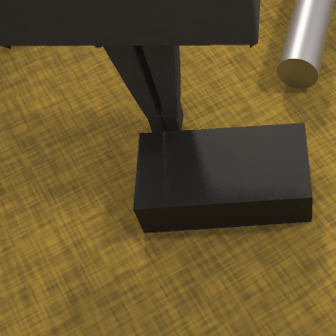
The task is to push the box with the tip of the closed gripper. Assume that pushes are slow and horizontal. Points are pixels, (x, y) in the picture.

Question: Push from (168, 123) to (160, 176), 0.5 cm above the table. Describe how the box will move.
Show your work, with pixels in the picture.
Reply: In the picture, it goes mostly down.
The center of mass is at (225, 177). Projected to the push's height, it's at (226, 185).
The push's line passes left of the center of mass.
Pushing down, left of the center of mass, turns it counterclockwise.
Answer: It slides, and turns counterclockwise by about 20° (seen from above).
